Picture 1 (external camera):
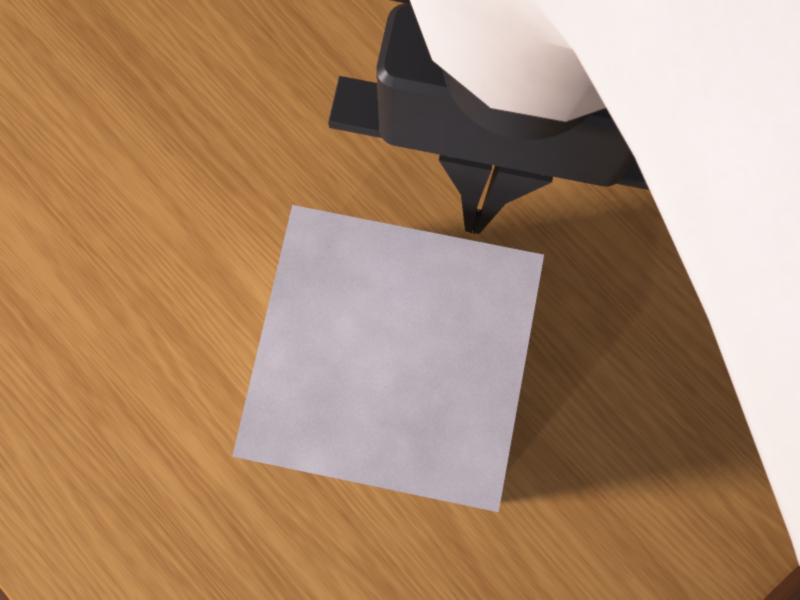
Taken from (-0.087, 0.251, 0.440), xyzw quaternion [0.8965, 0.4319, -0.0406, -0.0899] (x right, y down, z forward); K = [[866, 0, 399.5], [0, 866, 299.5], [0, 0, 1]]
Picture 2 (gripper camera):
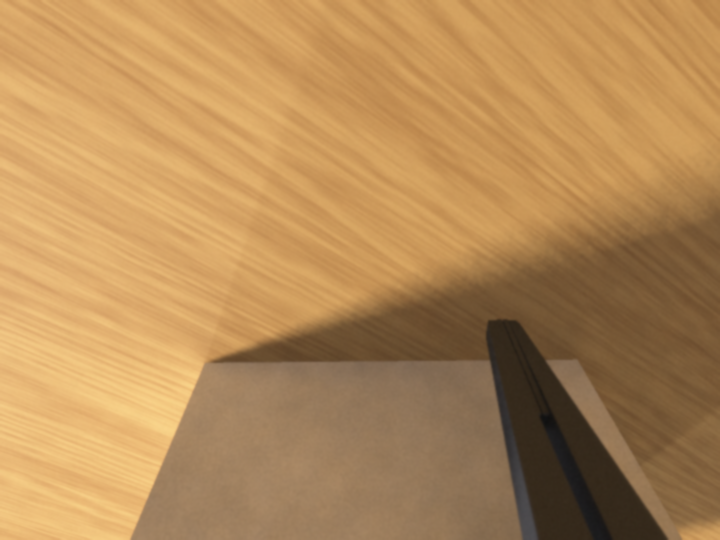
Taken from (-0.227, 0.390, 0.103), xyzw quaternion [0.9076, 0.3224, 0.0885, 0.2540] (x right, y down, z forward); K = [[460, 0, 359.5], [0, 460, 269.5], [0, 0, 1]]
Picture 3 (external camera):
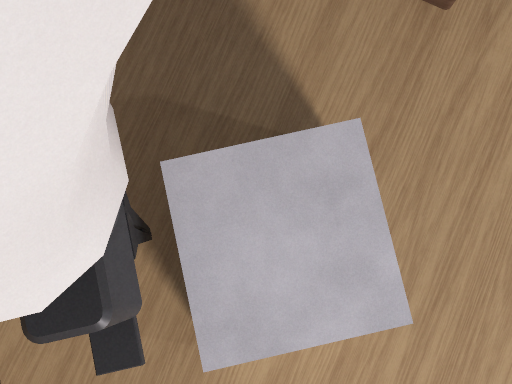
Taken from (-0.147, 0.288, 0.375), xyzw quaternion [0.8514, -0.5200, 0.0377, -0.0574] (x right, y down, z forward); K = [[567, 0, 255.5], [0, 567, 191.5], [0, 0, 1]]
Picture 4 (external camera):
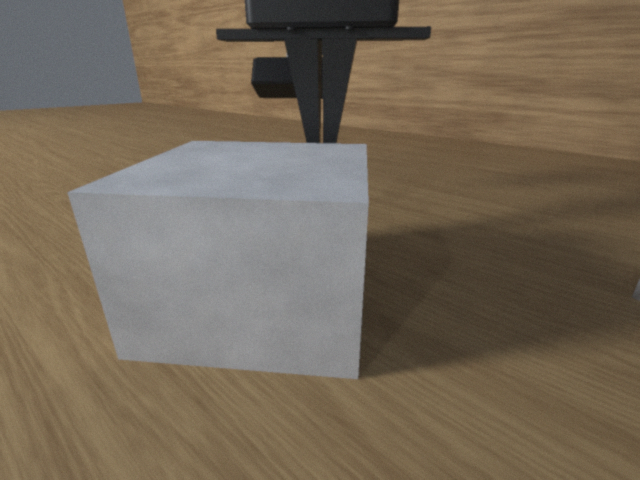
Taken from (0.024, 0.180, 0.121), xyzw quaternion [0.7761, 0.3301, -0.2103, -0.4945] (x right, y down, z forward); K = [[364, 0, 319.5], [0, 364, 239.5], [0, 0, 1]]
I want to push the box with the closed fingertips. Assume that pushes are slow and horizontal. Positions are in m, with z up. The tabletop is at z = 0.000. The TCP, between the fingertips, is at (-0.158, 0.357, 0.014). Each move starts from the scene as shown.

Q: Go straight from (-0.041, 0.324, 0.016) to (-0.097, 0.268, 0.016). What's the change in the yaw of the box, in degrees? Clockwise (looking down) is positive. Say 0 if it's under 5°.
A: 21

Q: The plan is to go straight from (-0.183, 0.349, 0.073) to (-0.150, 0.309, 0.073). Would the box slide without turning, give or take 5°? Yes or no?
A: Yes

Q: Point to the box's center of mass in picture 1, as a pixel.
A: (392, 365)

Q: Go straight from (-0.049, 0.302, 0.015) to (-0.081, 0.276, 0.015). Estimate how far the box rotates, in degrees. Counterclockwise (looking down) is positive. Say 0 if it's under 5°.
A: -13

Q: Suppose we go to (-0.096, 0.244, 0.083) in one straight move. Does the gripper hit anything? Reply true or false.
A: true

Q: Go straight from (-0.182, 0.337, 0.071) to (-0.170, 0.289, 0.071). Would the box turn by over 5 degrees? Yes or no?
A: Yes

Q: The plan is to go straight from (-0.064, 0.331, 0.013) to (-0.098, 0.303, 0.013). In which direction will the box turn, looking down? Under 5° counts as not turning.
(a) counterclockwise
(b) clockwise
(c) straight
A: c

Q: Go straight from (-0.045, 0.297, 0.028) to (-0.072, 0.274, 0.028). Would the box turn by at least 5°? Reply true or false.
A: true

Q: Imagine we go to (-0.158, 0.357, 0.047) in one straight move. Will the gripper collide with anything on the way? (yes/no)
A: no

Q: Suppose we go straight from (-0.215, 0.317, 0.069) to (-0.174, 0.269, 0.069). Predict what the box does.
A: It slides, and turns counterclockwise by about 15° (seen from above).

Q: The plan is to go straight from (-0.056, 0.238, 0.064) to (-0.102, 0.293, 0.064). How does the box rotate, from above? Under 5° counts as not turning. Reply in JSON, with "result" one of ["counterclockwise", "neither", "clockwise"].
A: {"result": "counterclockwise"}

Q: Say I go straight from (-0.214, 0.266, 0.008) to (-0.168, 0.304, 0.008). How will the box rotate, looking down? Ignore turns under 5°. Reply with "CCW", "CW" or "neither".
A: CW

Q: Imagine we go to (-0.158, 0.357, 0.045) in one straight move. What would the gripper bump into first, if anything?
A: Nothing
